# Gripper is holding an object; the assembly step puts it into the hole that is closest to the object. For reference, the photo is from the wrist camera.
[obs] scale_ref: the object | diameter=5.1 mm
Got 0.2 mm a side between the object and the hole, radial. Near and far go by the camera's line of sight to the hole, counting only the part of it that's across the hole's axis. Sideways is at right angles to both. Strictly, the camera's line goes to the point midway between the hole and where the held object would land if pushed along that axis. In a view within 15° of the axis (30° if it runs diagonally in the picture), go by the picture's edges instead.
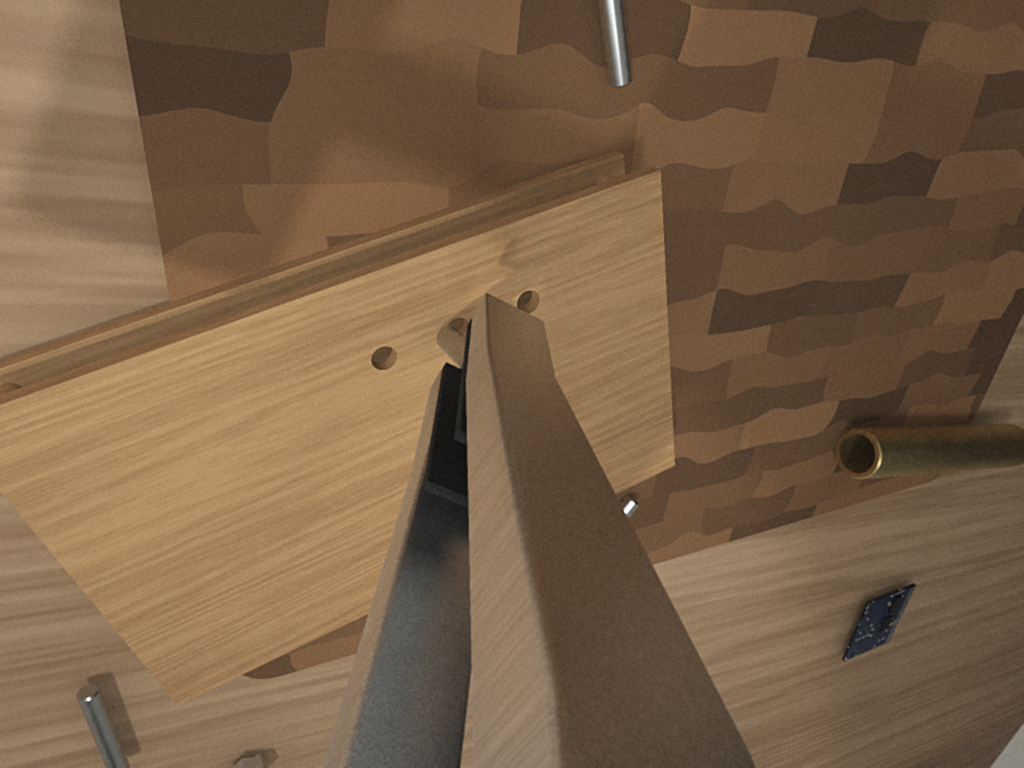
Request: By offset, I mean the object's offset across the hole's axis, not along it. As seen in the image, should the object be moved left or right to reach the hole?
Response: Right
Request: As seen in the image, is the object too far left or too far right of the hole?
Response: Too far left
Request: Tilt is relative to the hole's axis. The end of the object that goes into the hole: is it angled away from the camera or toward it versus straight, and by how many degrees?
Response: Away from the camera, 19.2°
